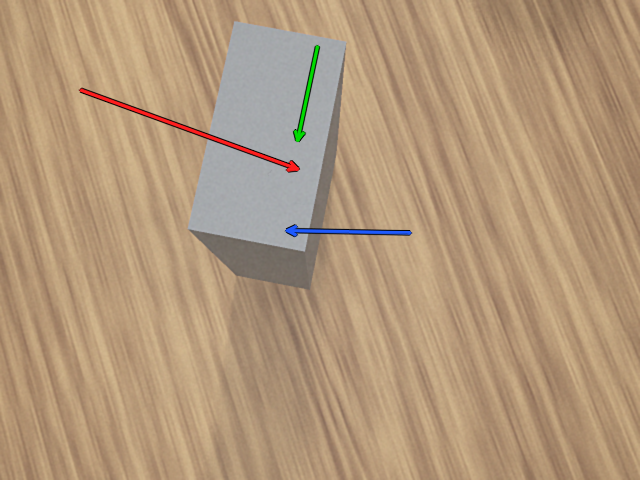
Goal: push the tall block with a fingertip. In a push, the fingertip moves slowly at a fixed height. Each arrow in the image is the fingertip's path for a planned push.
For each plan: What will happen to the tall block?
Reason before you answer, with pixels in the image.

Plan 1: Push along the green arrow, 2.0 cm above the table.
Center of mass: (279, 182)
Path: (317, 46) to (297, 140)
The line of the push goes through the center of mass.
That leaves almost no lever to turn it.
Answer: It slides along with almost no turn.
